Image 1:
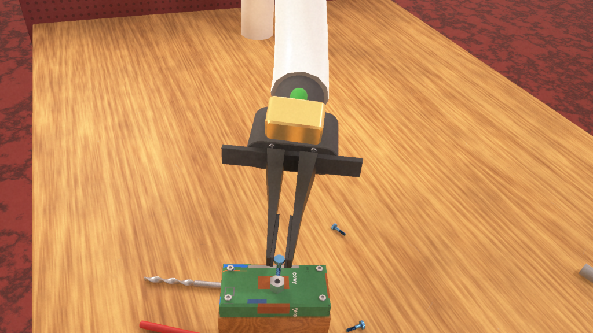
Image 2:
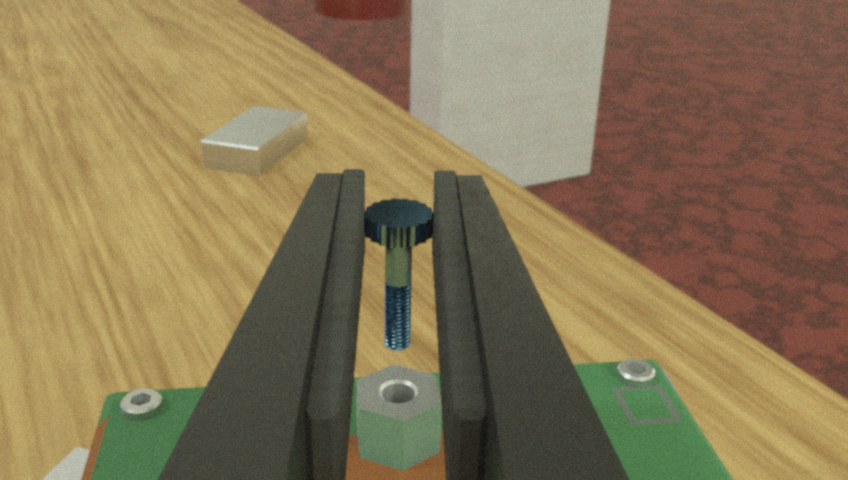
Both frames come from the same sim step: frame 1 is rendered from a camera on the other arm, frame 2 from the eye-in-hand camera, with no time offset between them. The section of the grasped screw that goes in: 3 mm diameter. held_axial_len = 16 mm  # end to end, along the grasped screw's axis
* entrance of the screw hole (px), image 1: (277, 280)
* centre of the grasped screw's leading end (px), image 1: (278, 274)
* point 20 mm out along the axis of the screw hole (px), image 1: (278, 261)
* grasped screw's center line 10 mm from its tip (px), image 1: (278, 264)
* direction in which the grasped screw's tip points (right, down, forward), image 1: [-0.07, 0.78, 0.63]
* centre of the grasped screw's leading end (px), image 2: (397, 344)
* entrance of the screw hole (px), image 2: (398, 391)
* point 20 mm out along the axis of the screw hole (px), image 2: (400, 235)
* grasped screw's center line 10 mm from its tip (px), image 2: (398, 265)
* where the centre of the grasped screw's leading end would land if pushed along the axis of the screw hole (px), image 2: (396, 392)
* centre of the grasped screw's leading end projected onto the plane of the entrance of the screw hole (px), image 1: (277, 280)

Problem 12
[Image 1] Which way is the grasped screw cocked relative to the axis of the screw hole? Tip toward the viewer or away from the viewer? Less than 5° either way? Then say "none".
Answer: none

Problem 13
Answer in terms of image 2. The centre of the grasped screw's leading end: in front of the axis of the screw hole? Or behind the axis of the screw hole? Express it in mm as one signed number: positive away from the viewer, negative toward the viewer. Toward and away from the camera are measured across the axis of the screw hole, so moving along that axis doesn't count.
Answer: -0.2
